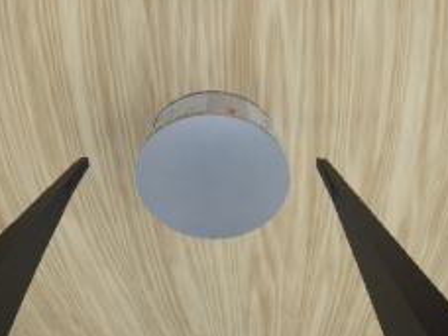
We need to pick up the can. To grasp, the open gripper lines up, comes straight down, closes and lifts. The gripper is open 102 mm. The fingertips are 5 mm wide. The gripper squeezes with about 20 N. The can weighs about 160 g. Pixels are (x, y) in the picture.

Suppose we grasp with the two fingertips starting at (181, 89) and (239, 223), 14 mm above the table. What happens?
It's held firmly, and lifts cleanly.
